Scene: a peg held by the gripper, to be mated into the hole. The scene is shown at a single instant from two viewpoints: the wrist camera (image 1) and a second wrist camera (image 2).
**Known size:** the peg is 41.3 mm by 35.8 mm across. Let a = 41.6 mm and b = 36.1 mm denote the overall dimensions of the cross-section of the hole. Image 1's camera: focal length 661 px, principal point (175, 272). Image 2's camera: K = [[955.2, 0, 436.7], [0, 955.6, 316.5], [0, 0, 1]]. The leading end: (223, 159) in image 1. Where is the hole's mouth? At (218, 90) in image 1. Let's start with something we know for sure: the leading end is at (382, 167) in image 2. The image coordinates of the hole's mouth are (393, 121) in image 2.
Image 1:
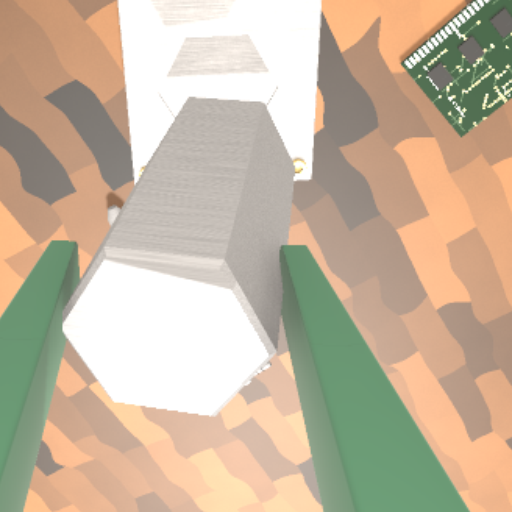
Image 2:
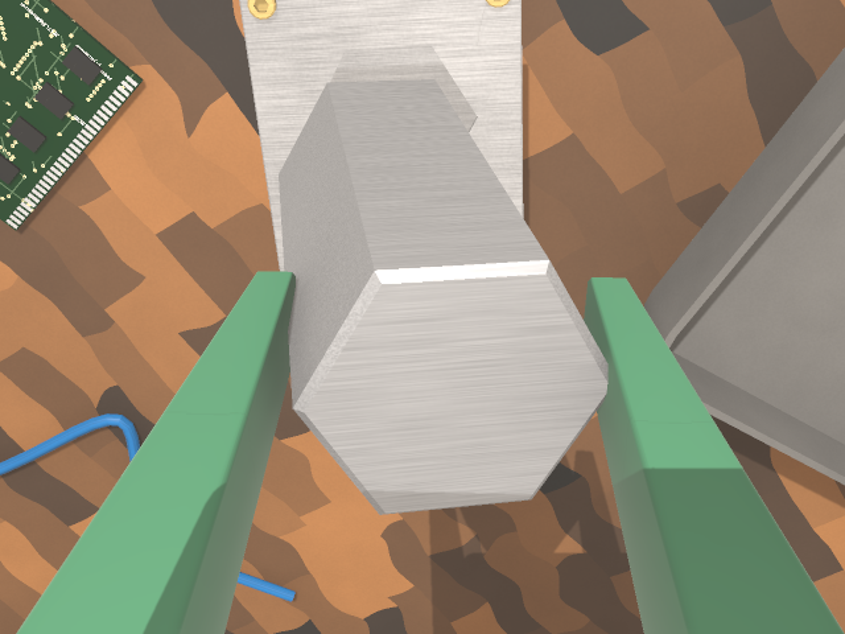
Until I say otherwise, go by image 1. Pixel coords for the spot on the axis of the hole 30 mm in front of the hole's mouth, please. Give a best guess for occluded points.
(222, 117)
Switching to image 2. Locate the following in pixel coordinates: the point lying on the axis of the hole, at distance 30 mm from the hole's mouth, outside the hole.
(386, 164)
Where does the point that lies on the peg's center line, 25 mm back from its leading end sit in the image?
(398, 214)
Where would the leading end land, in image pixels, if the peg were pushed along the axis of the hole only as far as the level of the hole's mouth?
(394, 96)
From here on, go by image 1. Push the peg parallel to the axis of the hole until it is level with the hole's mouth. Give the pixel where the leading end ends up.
(216, 107)
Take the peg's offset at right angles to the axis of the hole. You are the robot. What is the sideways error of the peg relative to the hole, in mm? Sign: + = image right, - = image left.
-1.4 mm
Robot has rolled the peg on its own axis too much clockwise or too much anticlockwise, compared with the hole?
clockwise
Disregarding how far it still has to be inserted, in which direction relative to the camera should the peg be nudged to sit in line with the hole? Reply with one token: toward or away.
toward
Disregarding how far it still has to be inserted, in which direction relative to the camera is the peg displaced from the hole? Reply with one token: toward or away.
away
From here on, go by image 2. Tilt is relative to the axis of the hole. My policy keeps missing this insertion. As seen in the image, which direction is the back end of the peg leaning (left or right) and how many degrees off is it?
Right, 10 degrees
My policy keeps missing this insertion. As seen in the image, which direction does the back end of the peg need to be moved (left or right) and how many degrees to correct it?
Left, 10 degrees
